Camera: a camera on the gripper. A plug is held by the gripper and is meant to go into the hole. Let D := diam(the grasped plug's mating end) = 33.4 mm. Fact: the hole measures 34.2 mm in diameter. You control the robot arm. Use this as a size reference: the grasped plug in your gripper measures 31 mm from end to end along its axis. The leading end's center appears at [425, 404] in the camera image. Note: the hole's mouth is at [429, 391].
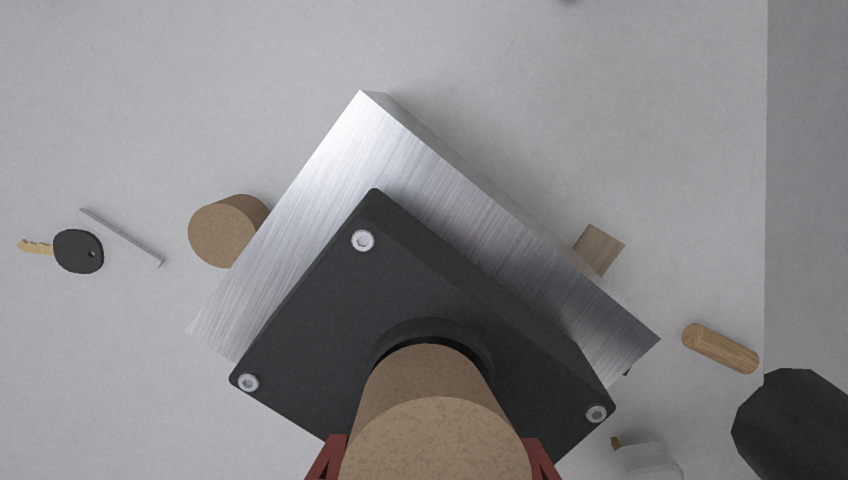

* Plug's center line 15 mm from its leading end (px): [429, 438]
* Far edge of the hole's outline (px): [430, 442]
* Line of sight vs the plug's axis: 28 degrees
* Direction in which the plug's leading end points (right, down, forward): [-0.06, -0.12, 0.99]
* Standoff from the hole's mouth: 9.4 mm
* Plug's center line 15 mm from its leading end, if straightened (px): [425, 449]
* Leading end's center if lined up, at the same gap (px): [430, 415]
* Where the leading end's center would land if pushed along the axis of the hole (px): [425, 381]
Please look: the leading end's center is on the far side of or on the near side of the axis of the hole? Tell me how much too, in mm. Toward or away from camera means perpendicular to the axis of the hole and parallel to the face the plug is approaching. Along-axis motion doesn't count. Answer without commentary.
Near side, 3.2 mm
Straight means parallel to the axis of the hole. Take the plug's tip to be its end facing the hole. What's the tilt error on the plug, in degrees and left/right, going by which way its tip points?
3° left
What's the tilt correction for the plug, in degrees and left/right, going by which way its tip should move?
3° right
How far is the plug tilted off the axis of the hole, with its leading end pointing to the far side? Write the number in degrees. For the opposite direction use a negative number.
+11
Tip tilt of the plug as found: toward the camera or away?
As found, the tip is tilted 11° away from the camera.
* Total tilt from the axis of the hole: 11 degrees
